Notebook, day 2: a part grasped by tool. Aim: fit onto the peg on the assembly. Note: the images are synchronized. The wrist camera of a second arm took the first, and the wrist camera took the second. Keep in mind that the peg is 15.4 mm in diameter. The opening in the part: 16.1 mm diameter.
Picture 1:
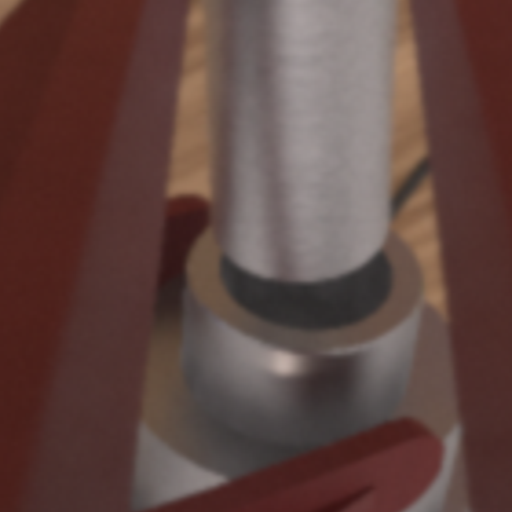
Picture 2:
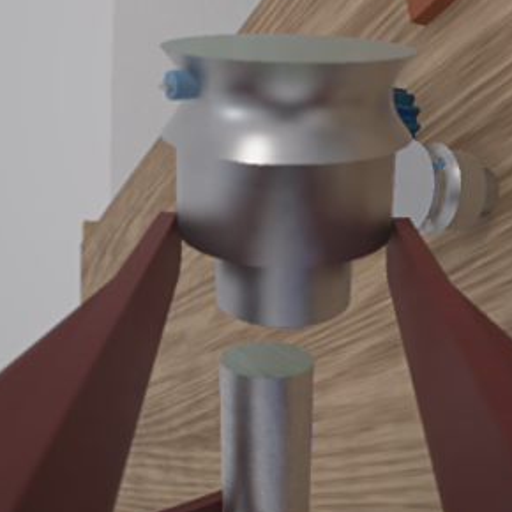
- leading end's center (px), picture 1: [306, 271]
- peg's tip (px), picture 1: [299, 220]
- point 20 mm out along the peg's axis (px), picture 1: [299, 369]
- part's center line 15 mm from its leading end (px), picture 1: [293, 381]
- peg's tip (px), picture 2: [267, 358]
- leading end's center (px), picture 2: [282, 298]
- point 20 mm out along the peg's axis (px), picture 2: [268, 241]
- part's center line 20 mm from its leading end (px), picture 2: [285, 181]
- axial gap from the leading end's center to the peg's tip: 9.8 mm
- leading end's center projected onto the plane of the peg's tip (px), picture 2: [282, 353]
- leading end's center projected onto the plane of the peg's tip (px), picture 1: [307, 194]
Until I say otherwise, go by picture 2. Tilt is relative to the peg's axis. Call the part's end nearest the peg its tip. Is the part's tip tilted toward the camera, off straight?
No.
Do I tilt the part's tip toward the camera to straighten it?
Yes.
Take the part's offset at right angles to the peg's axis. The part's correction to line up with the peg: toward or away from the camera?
Toward
